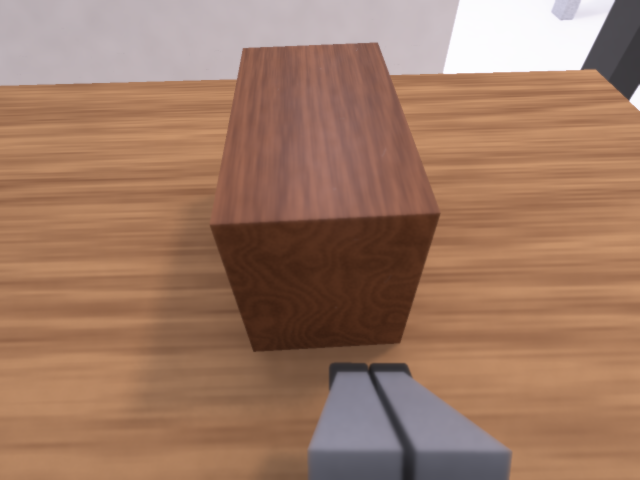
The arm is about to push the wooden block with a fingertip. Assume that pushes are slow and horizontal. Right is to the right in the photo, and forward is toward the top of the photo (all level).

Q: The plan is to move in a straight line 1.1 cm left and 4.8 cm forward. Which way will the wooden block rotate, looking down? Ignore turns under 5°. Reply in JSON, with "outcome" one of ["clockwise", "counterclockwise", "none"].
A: {"outcome": "none"}

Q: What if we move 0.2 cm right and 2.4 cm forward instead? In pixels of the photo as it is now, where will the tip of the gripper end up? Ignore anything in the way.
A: [367, 296]

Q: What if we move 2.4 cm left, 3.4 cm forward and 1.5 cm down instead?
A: [284, 295]
